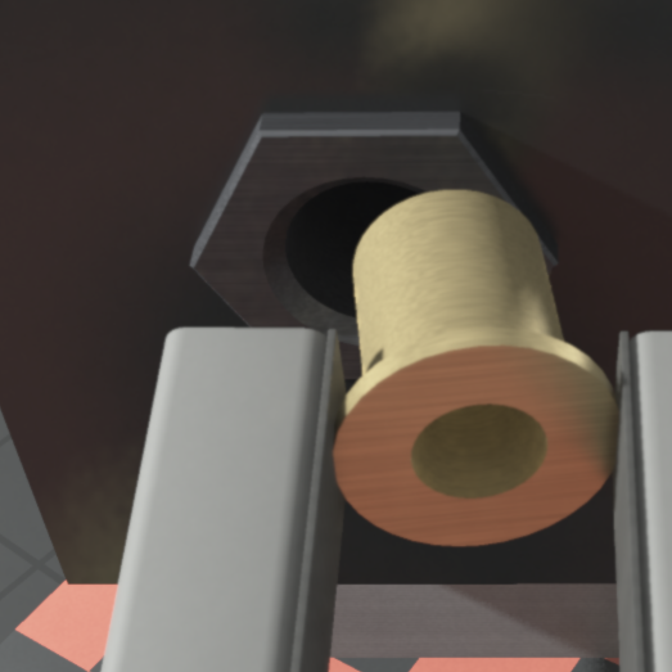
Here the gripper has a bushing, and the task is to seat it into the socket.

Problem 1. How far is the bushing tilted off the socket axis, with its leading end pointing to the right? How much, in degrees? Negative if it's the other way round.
-8

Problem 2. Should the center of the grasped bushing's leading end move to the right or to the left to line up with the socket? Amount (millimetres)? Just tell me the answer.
7.2 mm left

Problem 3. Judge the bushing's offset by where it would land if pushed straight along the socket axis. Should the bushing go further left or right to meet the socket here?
left

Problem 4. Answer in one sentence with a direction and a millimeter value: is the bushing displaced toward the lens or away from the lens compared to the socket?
It is displaced 8.7 mm toward the lens.

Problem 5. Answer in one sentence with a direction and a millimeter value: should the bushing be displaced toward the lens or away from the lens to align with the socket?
It should be displaced 8.7 mm away from the lens.
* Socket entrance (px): [373, 266]
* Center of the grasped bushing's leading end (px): [448, 266]
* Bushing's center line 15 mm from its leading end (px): [467, 378]
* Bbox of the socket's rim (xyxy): [282, 194, 462, 332]
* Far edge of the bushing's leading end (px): [440, 336]
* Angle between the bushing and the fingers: 12°
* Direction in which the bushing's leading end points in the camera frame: [-0.14, -0.71, 0.69]
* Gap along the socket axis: 9.2 mm
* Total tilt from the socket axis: 9°
